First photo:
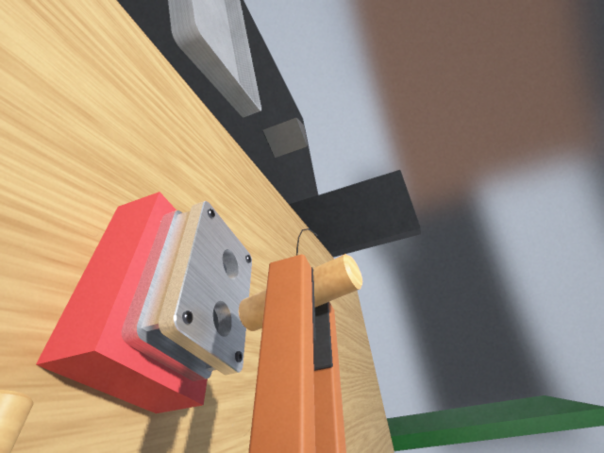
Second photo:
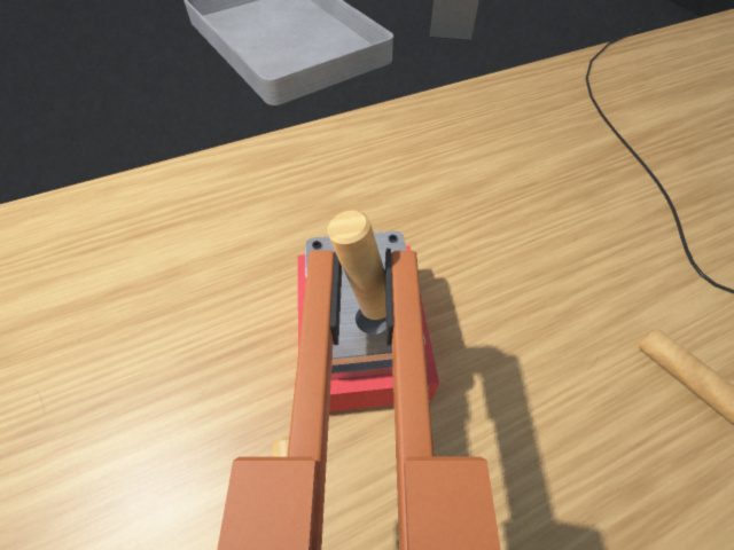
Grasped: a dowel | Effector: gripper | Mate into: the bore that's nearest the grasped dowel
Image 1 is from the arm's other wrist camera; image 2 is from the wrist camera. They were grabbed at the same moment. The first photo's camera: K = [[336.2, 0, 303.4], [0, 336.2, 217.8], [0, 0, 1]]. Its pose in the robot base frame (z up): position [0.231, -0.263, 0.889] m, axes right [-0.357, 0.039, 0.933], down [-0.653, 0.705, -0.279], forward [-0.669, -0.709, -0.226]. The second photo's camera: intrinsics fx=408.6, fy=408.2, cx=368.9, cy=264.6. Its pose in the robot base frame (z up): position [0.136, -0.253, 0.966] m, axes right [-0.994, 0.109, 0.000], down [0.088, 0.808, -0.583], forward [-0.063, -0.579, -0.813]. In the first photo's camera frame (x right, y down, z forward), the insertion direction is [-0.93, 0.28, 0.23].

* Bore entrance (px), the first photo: [222, 318]
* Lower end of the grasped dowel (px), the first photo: [247, 315]
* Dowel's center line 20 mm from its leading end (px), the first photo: [288, 298]
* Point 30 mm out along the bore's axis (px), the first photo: [291, 302]
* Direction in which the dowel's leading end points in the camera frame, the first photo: [-0.84, 0.43, 0.33]
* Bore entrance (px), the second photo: [372, 318]
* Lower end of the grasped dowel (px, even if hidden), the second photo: [377, 306]
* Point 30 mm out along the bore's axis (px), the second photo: [373, 277]
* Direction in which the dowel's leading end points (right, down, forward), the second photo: [0.20, 0.58, 0.79]
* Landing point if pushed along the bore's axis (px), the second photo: [377, 318]
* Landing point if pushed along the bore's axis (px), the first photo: [225, 321]
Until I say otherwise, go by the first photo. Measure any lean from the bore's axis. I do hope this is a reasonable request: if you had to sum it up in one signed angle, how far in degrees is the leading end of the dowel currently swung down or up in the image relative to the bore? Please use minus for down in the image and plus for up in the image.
-7.9°
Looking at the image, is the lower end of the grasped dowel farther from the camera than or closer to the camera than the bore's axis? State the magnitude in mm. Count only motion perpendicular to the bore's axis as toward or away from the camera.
1.6 mm farther
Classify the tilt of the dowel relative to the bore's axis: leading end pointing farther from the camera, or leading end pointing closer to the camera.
Farther
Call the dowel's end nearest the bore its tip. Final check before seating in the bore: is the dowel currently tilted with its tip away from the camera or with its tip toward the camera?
It is tilted with its tip 8.5° away from the camera.
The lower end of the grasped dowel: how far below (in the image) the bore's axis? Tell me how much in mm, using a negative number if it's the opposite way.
1.2
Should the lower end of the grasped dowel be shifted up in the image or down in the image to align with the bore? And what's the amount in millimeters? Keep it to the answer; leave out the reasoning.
1.2 mm up
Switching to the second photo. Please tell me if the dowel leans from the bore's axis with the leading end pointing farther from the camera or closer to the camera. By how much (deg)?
0.5 degrees closer
